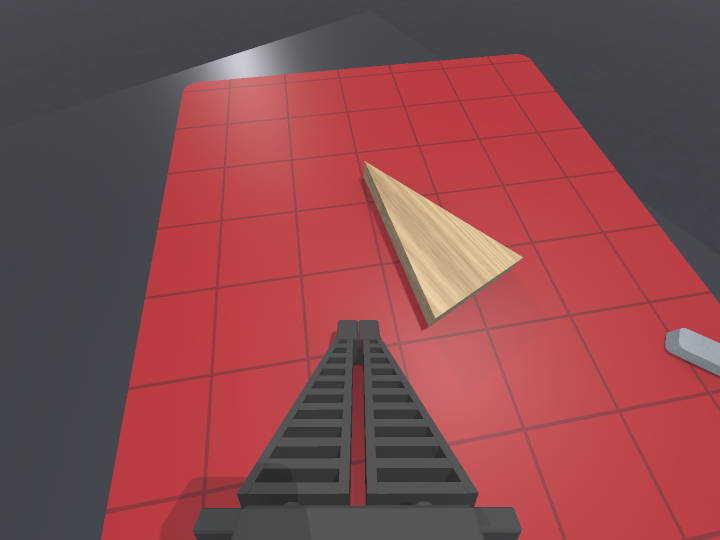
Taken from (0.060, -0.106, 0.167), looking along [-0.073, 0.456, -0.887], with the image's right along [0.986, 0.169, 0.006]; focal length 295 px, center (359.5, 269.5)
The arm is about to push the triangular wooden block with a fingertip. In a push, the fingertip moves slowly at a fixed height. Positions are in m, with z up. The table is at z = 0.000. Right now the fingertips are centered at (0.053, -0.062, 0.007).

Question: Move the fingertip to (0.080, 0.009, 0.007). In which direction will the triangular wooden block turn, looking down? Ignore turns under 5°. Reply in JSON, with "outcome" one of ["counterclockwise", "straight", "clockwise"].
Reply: {"outcome": "clockwise"}

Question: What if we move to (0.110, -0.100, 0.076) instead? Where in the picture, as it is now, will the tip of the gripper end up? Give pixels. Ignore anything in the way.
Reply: (545, 434)

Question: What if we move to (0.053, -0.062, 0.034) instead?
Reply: (358, 317)
